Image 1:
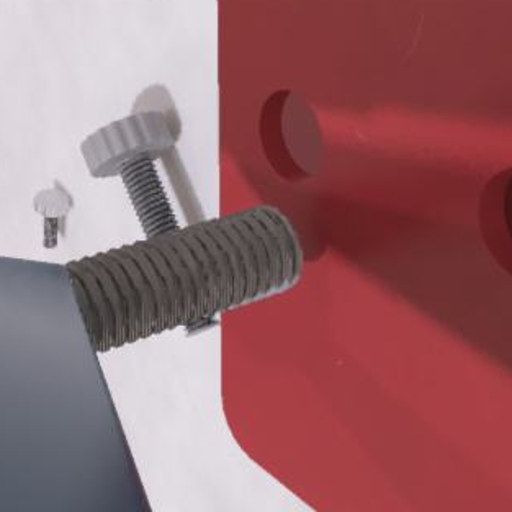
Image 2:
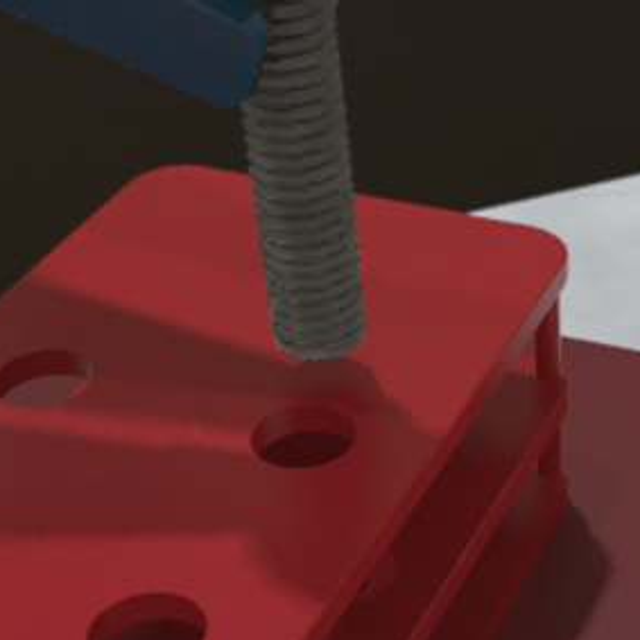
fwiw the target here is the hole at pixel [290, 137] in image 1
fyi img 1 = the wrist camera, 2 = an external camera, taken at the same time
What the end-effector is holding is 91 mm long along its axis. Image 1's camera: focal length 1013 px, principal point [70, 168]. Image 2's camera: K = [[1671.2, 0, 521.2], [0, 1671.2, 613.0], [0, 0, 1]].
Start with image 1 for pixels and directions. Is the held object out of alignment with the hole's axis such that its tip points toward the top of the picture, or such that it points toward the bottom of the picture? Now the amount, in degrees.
0°
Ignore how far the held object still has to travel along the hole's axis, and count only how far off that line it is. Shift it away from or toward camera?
Toward
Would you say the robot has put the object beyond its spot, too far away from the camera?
Yes
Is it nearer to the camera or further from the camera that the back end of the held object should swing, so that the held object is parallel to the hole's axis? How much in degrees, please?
0°
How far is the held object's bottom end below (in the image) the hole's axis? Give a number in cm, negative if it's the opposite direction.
1.8
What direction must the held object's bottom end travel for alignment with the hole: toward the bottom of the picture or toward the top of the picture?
Up
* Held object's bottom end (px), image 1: [275, 246]
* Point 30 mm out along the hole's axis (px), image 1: [149, 174]
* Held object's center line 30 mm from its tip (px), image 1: [132, 291]
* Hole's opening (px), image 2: [303, 436]
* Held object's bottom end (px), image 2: [320, 336]
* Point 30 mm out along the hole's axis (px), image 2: [281, 274]
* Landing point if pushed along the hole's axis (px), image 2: [324, 372]
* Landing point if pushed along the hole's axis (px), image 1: [306, 236]
